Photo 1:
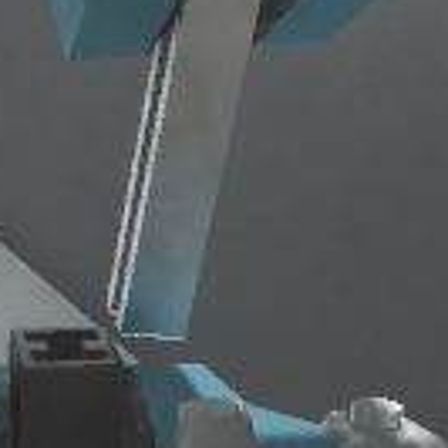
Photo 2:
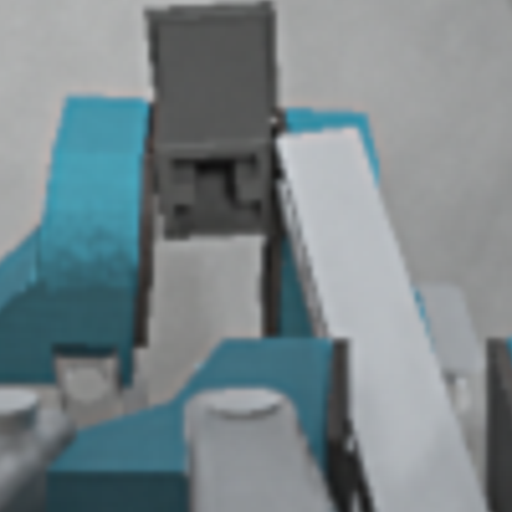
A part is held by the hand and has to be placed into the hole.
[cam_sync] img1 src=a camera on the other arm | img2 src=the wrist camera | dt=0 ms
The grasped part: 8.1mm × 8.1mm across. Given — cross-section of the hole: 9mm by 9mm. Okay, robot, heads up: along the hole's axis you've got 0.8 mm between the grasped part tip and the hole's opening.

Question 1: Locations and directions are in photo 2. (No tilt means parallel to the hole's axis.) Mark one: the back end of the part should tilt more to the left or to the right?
left
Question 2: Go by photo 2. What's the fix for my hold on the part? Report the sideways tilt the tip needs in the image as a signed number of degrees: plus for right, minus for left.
6°
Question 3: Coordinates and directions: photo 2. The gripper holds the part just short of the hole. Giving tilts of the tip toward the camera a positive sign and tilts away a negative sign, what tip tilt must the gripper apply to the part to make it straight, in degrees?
-5°
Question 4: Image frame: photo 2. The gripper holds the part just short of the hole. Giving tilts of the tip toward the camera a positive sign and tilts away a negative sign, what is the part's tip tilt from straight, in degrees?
+5°
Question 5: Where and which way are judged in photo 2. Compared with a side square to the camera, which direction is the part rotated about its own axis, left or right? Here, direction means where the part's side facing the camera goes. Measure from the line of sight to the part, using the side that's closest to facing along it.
right
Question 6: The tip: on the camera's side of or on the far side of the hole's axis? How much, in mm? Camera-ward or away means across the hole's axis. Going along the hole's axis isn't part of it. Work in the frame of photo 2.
camera's side, 4 mm
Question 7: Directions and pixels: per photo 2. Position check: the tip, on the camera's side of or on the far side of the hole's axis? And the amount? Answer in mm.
camera's side, 4 mm
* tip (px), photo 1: (143, 324)
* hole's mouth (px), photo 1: (65, 345)
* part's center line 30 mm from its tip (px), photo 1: (193, 85)
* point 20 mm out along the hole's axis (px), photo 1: (71, 181)
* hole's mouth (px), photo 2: (216, 193)
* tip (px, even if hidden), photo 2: (316, 161)
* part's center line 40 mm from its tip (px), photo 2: (406, 465)
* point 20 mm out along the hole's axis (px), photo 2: (217, 318)
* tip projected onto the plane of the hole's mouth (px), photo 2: (316, 156)
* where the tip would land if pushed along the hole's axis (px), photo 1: (143, 330)
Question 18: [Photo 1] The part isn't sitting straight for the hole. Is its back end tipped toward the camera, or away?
Toward
